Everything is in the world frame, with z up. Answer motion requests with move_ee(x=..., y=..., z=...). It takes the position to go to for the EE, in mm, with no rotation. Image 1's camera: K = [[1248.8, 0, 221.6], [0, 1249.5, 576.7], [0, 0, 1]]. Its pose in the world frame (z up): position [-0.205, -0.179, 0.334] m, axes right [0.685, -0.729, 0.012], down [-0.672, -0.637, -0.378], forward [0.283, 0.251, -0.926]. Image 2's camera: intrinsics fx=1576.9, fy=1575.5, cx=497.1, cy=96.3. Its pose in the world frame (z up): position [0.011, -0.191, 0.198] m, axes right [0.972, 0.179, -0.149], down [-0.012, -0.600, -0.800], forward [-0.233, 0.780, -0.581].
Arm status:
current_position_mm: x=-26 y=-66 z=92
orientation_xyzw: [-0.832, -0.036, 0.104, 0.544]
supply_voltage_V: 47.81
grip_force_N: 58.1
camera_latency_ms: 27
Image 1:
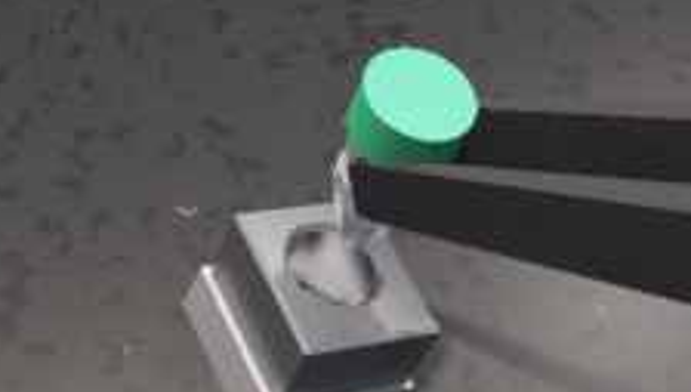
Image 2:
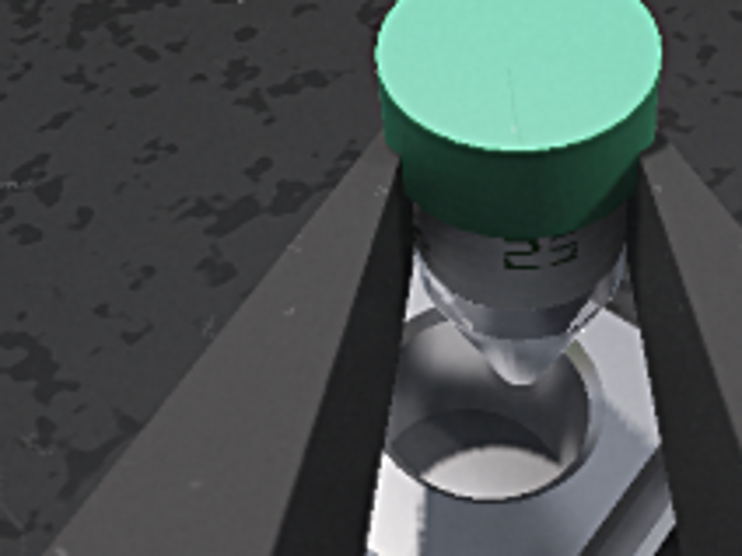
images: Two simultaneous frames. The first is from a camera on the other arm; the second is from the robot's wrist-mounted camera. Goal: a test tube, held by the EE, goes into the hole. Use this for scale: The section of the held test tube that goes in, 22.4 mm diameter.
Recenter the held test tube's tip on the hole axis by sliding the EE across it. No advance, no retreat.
move_ee(x=-29, y=-67, z=93)
